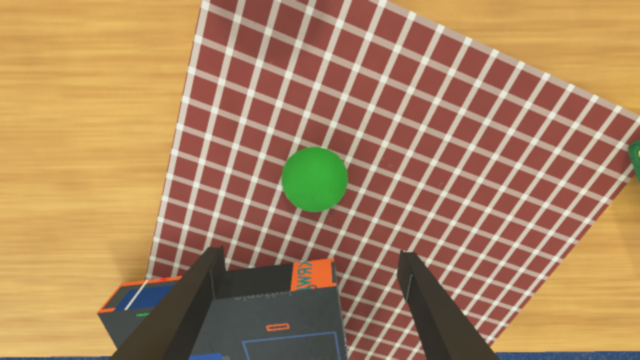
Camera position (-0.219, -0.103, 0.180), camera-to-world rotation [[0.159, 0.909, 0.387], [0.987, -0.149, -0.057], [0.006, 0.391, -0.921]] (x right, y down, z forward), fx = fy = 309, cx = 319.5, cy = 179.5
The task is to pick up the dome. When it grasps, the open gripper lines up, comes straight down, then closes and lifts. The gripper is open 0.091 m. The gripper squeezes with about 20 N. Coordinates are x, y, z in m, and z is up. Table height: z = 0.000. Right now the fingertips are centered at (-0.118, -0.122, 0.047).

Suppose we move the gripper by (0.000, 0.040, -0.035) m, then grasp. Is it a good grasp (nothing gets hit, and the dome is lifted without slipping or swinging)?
No
